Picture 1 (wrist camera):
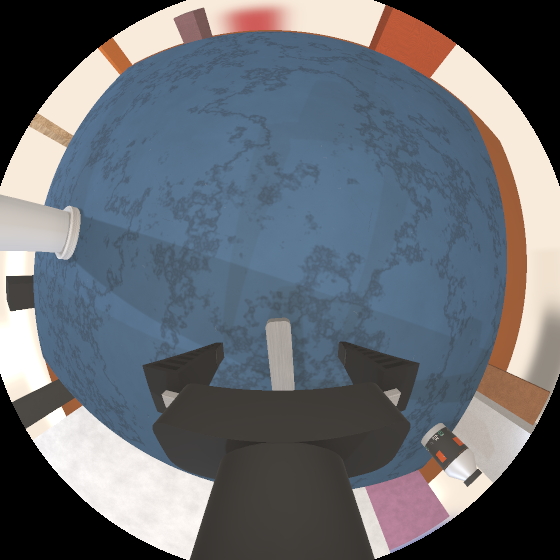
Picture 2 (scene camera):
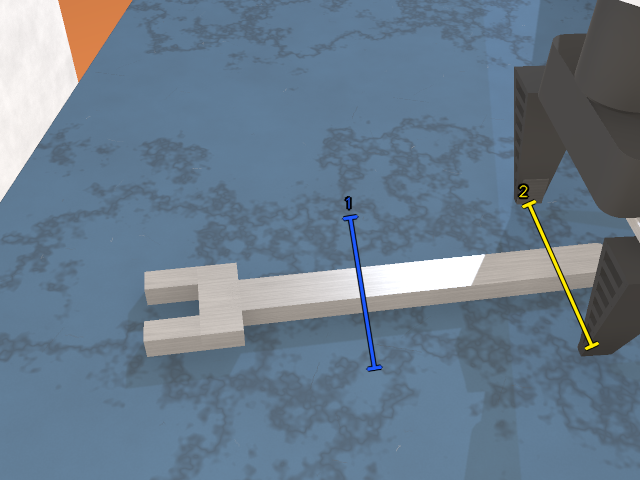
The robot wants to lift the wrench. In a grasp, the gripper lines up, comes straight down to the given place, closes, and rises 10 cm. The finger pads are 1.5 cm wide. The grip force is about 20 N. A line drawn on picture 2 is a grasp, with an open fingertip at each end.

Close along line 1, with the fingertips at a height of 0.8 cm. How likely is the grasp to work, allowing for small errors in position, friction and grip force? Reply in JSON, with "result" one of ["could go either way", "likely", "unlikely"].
{"result": "likely"}
